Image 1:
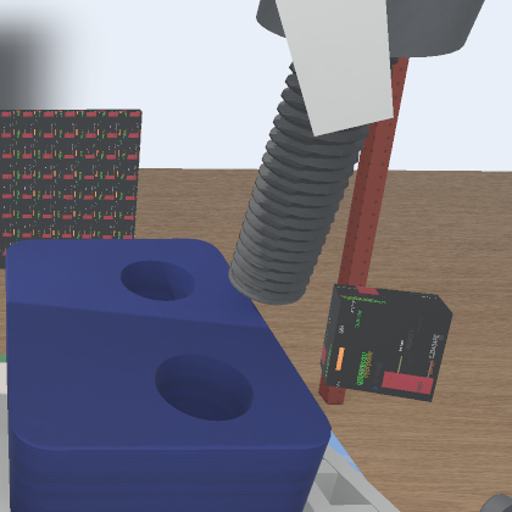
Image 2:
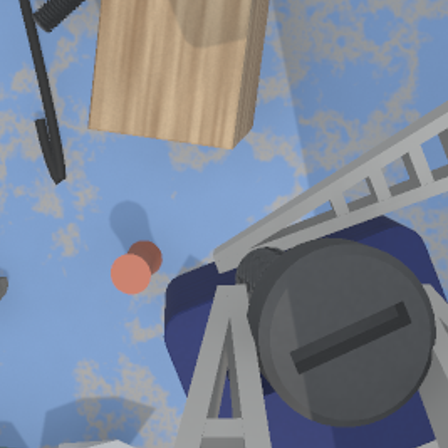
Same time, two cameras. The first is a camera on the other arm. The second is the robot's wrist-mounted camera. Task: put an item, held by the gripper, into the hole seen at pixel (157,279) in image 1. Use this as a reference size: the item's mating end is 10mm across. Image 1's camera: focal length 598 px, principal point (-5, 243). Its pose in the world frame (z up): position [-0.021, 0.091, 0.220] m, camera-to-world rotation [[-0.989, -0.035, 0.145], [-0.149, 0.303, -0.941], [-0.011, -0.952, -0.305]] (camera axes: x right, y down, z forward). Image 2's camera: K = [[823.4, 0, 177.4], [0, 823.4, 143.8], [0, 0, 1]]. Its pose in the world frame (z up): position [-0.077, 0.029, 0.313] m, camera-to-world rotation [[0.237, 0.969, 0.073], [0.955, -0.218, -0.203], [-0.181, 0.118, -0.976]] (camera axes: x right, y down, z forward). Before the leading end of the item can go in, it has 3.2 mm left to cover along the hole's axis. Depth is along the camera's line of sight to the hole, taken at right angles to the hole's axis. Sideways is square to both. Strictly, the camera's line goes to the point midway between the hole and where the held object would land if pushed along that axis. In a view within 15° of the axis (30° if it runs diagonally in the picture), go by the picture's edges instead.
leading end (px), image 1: (265, 282)
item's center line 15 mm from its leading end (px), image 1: (298, 186)
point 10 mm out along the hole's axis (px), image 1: (166, 218)
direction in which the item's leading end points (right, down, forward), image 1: [-0.01, 0.81, 0.59]
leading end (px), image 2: (266, 278)
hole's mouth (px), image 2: (258, 362)
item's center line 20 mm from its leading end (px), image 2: (299, 301)
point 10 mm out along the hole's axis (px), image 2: (265, 383)
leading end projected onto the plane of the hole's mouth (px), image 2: (263, 274)
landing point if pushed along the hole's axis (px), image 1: (260, 302)

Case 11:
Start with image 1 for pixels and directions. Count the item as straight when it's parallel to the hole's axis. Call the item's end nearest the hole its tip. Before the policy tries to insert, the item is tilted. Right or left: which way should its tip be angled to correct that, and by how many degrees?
Right, 3.2 degrees

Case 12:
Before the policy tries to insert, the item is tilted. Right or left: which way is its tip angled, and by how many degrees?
Left, 3.2 degrees

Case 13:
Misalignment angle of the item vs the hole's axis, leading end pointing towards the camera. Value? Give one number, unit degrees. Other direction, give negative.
-5.5

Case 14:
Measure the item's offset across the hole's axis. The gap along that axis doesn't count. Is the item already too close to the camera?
Yes
